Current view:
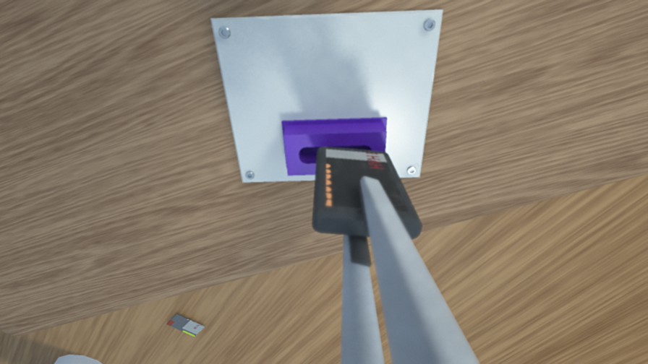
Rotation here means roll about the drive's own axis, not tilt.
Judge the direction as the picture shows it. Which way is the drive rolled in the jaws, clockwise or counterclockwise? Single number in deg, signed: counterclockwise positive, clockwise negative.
14

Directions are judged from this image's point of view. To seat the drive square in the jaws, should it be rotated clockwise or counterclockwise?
clockwise

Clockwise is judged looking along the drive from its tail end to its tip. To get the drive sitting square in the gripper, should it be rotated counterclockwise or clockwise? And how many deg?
14° clockwise
